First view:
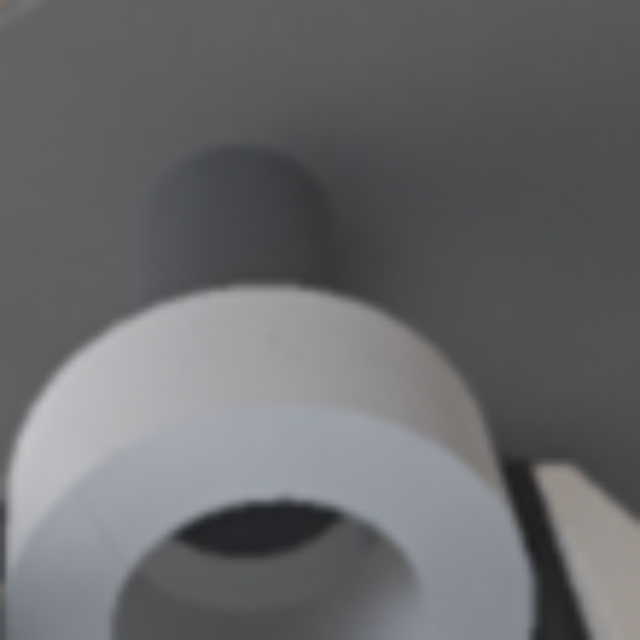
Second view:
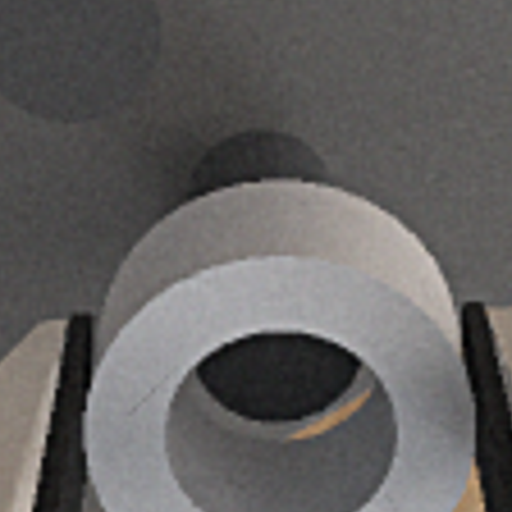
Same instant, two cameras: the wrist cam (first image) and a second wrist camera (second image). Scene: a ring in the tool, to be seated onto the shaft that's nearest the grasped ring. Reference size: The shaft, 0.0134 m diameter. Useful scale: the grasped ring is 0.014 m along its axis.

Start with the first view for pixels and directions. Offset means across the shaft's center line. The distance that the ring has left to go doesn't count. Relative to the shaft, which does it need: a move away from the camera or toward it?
toward

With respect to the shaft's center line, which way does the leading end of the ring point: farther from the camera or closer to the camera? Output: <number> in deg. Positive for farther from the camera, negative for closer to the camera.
1.2

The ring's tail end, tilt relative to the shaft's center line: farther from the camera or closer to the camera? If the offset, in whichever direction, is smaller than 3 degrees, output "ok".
ok
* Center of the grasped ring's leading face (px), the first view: (251, 494)
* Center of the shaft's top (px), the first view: (248, 463)
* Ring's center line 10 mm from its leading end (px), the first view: (263, 586)
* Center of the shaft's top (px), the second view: (278, 343)
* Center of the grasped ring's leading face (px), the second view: (278, 345)
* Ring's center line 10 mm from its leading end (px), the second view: (280, 407)
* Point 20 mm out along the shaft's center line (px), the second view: (292, 467)
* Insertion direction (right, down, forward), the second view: [-0.07, -0.32, 0.95]
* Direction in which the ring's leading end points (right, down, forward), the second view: [-0.03, -0.34, 0.94]
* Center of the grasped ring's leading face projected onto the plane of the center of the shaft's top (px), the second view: (277, 334)
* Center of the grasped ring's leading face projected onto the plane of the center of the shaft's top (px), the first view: (250, 475)
